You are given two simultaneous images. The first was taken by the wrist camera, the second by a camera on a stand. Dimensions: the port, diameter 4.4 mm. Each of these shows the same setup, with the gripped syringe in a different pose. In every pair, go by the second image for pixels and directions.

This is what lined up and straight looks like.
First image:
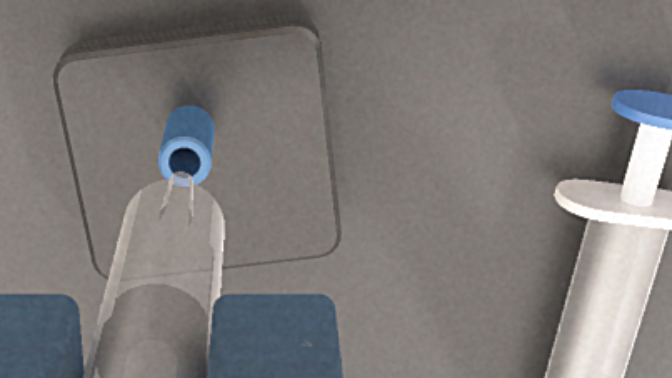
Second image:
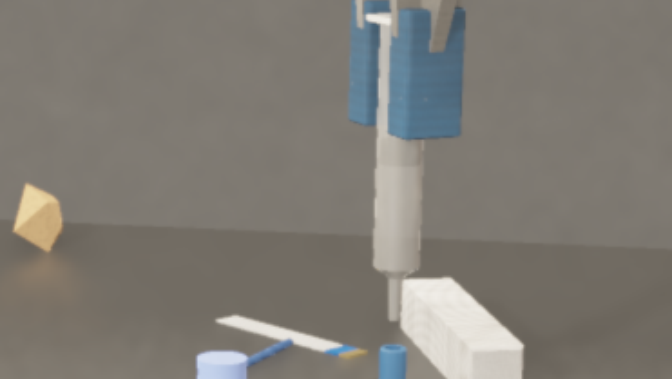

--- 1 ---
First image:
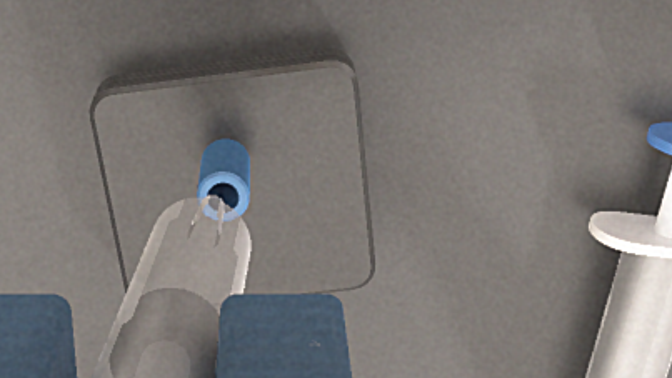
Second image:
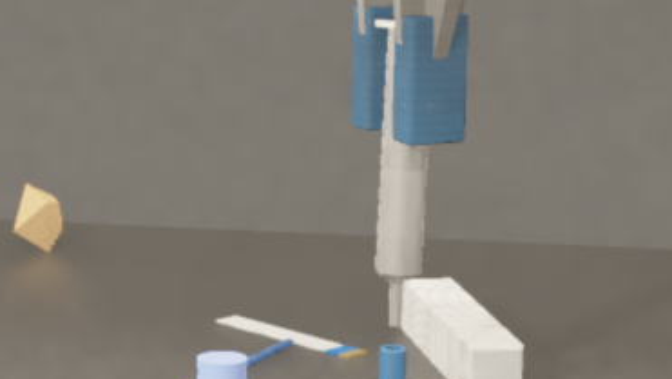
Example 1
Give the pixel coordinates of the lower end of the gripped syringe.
(395, 325)

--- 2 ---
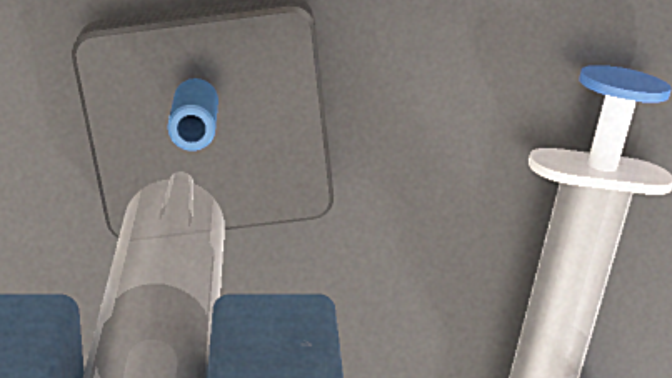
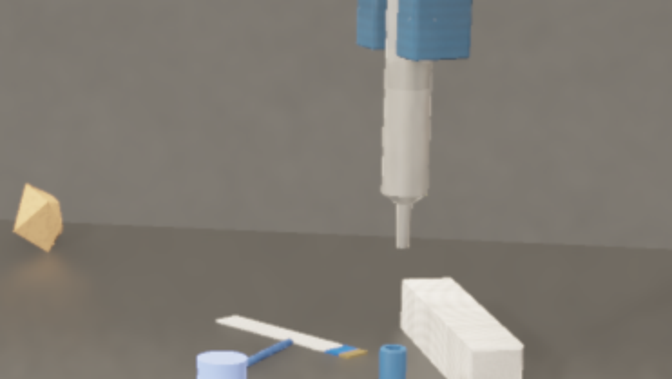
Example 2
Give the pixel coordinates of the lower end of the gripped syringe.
(402, 246)

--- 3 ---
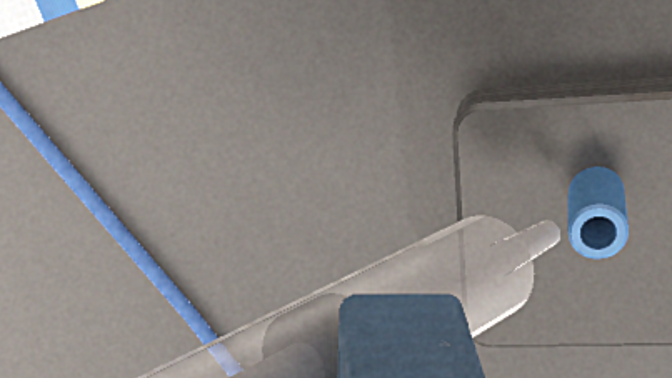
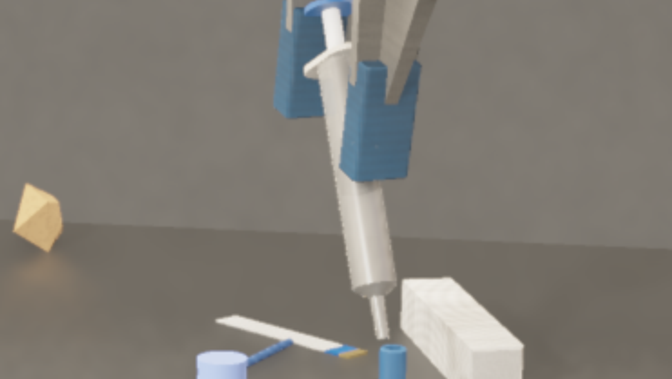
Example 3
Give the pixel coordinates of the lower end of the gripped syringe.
(383, 339)

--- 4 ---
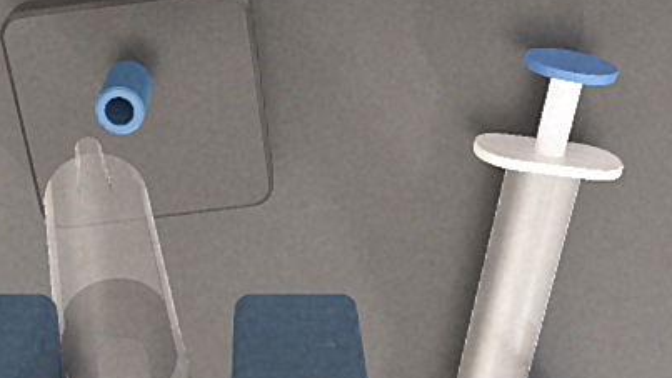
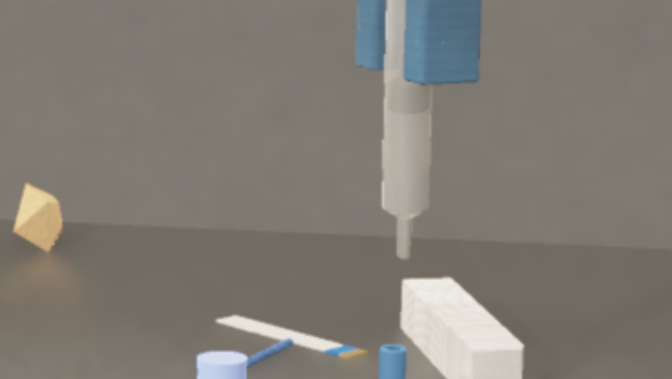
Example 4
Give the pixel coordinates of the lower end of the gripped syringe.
(403, 256)

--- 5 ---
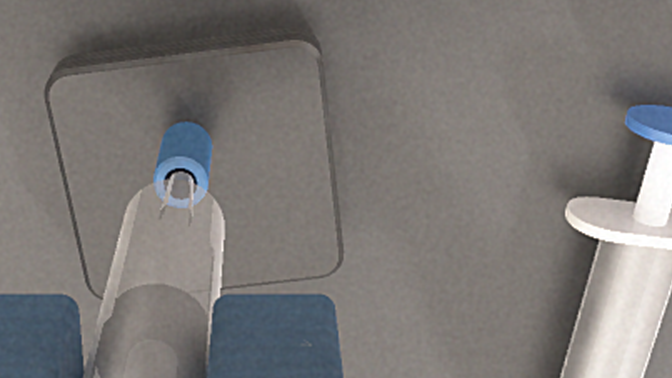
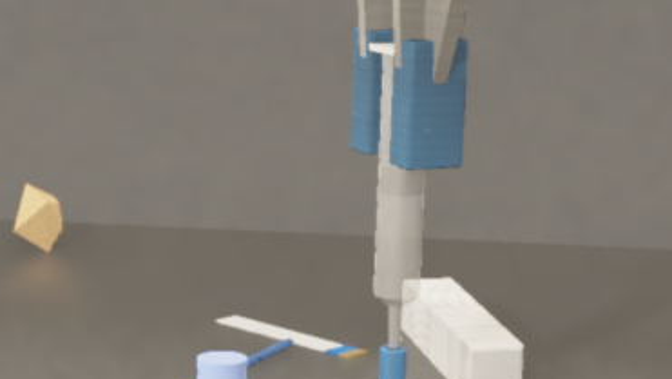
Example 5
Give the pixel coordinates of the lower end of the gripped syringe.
(394, 347)
